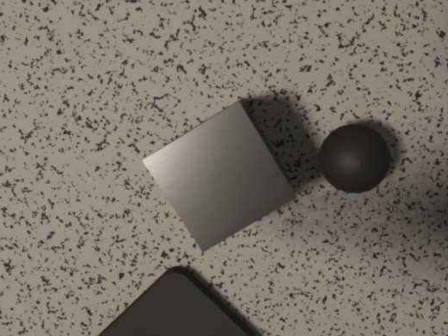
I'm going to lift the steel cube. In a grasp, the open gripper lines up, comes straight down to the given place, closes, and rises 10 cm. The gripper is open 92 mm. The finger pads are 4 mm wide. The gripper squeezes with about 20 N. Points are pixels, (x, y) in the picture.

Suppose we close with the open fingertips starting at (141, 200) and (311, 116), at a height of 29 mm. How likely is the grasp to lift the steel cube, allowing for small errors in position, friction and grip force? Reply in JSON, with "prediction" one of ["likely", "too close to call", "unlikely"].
{"prediction": "likely"}
